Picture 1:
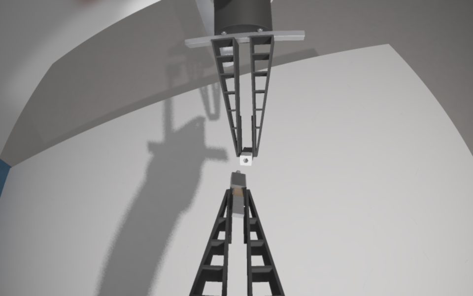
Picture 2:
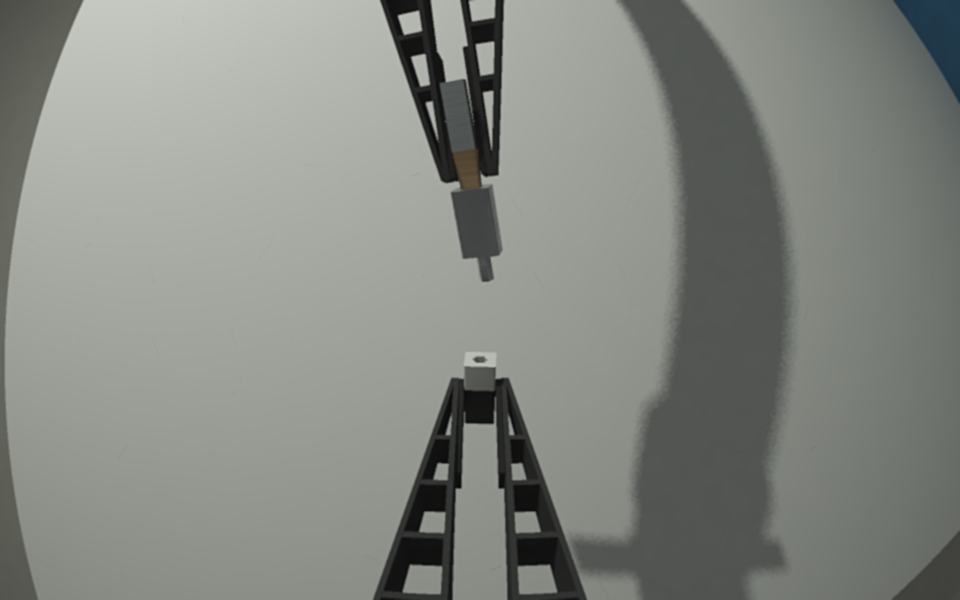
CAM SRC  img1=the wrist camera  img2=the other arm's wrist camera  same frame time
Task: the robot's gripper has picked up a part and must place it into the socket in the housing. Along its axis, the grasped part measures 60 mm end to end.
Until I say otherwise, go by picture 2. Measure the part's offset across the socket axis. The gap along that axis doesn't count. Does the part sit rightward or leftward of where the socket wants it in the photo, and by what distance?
Rightward, 1.8 mm
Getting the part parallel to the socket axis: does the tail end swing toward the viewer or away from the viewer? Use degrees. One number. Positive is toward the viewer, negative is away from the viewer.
0
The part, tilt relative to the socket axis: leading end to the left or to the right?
Right
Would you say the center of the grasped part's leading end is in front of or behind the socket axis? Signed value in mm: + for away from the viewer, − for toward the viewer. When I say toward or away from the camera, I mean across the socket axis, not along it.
-1.7
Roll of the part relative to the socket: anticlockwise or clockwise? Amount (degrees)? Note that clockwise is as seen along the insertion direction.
Hard to tell from this view: somewhere between 22° clockwise and 10° anticlockwise. A closer look or another angle would help.
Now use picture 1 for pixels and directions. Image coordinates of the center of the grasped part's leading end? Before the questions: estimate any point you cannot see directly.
x=238, y=172
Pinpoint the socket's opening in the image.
x=245, y=160
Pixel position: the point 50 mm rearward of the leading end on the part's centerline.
x=237, y=206
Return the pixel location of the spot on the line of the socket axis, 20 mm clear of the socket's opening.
x=242, y=169
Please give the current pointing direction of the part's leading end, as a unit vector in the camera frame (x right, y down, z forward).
[0.01, -0.33, 0.94]
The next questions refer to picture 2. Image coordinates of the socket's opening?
x=480, y=359
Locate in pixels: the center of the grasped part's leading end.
x=487, y=279
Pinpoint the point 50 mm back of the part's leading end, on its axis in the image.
x=458, y=114
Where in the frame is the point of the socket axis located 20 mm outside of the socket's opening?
x=481, y=303
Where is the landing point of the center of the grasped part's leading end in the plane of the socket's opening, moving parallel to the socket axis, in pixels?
x=485, y=361
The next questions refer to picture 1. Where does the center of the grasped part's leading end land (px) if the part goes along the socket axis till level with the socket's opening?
x=243, y=158
